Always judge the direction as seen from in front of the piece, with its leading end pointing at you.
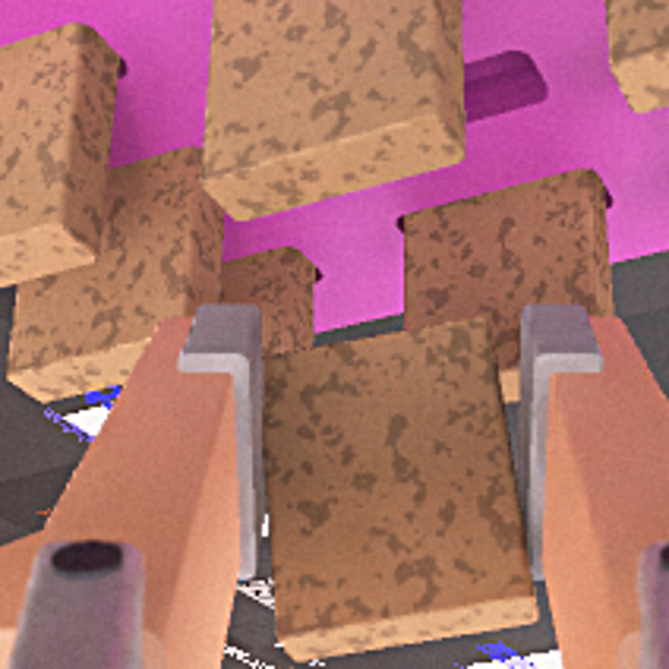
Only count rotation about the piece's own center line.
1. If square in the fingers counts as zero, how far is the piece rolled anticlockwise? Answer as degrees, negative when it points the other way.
-10
